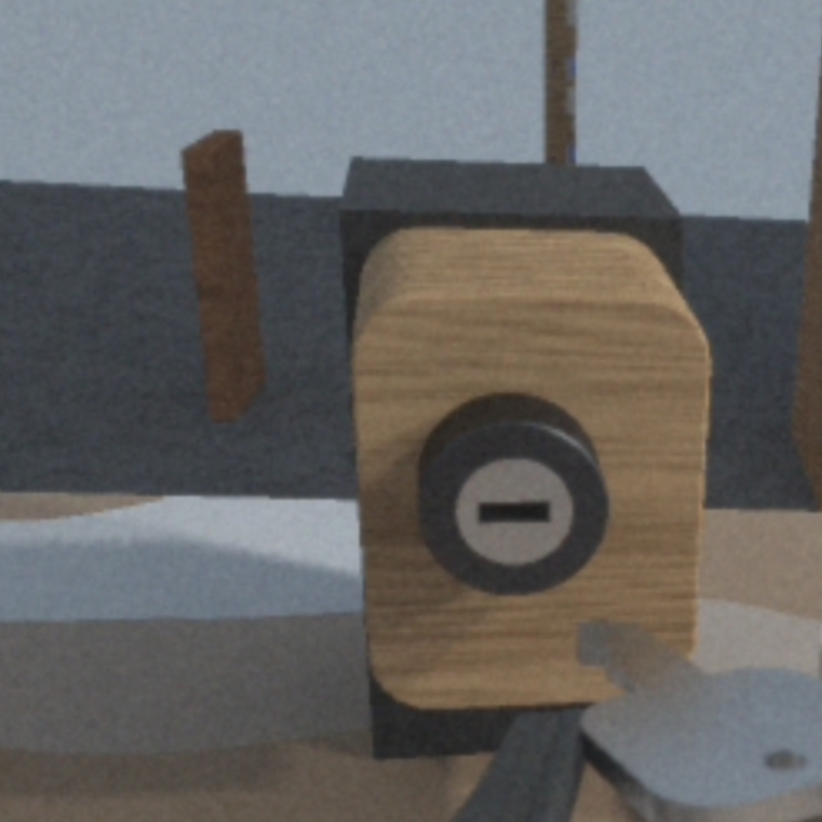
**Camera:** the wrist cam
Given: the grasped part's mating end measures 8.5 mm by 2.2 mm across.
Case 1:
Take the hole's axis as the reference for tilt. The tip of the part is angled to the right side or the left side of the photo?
It is angled to the left side.

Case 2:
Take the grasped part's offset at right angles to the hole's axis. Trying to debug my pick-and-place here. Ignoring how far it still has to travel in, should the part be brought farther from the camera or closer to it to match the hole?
Closer

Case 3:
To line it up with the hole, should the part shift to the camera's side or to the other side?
the camera's side

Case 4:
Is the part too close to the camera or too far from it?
Too far

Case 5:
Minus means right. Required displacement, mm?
6 mm

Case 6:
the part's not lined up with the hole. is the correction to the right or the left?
to the left

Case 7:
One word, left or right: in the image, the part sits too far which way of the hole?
right

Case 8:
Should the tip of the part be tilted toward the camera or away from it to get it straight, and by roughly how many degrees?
Toward the camera, 4°

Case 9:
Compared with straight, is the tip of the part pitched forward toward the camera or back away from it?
The tip is pitched back away from the camera.
